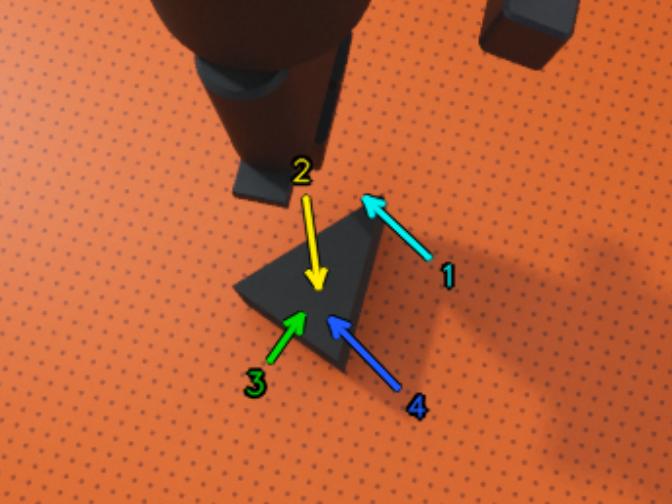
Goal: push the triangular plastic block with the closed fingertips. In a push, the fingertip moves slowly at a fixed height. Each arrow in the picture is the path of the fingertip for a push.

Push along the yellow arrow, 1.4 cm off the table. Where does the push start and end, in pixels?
From [305, 197] to [318, 286]

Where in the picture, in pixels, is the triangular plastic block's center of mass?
[322, 288]

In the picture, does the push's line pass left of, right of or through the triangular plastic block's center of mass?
Through it

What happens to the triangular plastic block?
It slides along with almost no turn.
